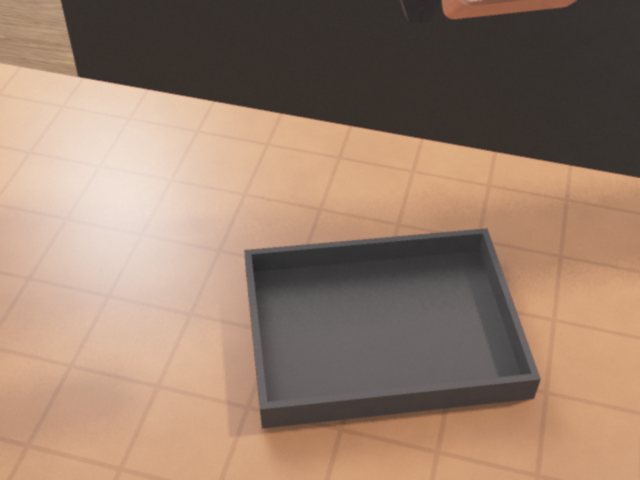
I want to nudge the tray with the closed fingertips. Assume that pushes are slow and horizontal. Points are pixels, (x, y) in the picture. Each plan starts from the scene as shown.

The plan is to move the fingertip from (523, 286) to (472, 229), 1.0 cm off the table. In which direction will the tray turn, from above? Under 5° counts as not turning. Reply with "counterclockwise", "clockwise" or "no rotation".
counterclockwise

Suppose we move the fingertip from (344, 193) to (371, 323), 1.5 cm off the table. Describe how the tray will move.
It slides, and turns counterclockwise by about 10° (seen from above).

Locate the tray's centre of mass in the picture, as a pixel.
(382, 325)

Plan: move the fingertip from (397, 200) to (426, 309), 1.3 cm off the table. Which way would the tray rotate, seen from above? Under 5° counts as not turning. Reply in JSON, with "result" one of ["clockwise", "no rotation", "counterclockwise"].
{"result": "clockwise"}

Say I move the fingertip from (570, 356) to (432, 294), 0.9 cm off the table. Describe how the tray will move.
It slides, and turns counterclockwise by about 15° (seen from above).

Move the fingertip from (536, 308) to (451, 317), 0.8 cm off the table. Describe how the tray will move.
It slides along with almost no turn.

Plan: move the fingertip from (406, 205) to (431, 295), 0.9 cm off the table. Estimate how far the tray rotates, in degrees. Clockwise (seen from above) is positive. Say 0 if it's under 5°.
16

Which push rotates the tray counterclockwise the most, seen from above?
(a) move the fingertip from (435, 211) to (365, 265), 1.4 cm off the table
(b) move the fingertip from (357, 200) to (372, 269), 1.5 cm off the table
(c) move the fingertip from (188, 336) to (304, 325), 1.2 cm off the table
(a)

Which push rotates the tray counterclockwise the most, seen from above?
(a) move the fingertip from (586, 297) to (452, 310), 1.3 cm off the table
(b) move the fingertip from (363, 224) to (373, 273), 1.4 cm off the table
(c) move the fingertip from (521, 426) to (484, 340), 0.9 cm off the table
(c)
